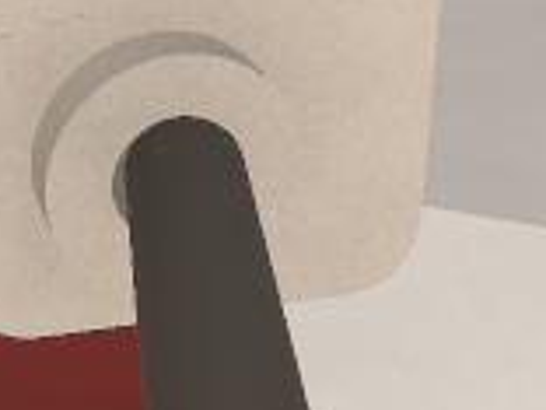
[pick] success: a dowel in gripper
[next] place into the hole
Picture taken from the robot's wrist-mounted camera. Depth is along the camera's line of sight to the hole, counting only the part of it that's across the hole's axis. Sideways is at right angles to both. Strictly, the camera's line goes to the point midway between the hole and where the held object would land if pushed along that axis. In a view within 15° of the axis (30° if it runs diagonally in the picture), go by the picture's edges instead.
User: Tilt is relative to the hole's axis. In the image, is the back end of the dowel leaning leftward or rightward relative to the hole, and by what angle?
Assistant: Leftward, 12°
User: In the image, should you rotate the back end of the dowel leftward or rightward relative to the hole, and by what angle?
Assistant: Rightward, 12°
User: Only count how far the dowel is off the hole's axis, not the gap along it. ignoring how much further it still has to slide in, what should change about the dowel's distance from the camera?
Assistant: make it farther
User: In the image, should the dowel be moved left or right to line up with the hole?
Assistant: Left
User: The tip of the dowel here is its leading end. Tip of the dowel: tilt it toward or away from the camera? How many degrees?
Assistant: Toward, 9°
